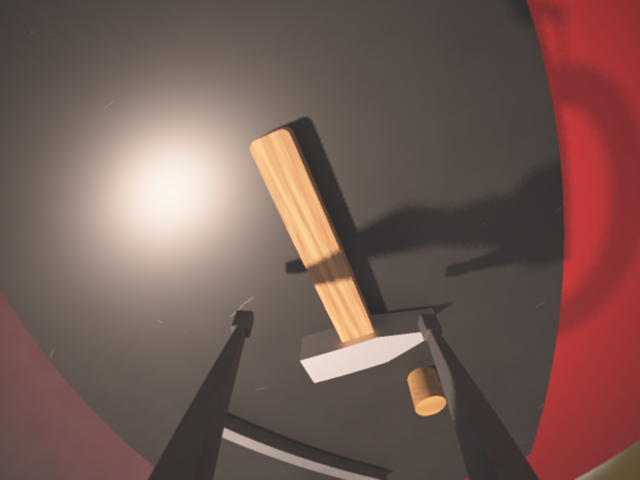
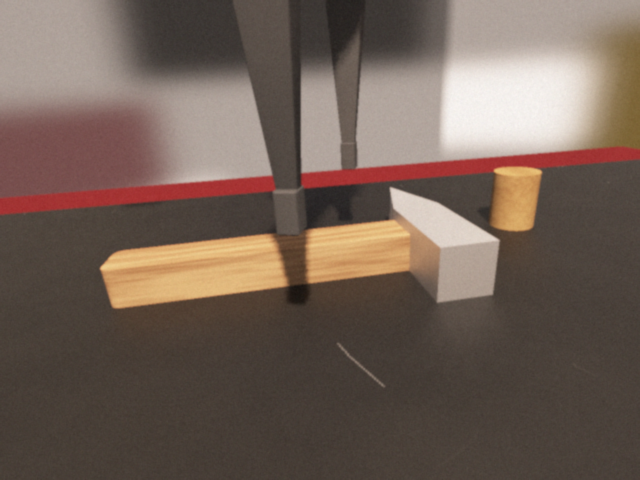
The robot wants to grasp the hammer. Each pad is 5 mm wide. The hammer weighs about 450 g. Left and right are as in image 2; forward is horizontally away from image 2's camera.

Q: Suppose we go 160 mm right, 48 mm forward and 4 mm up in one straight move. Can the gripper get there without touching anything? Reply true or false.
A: true
